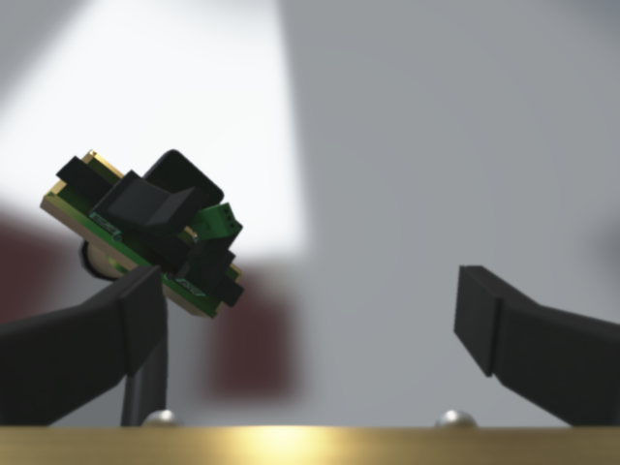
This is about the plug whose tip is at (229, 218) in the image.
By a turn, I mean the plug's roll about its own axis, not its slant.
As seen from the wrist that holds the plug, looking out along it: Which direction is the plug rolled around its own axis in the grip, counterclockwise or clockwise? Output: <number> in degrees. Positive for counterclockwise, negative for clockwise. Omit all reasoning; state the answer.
28
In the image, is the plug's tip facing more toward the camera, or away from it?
Toward
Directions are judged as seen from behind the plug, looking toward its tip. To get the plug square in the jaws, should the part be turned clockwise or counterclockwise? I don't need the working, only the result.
Clockwise
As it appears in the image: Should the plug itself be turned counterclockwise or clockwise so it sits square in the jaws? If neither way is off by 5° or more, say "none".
Counterclockwise
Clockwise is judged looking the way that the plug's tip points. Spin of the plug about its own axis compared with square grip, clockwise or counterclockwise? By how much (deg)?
28° counterclockwise
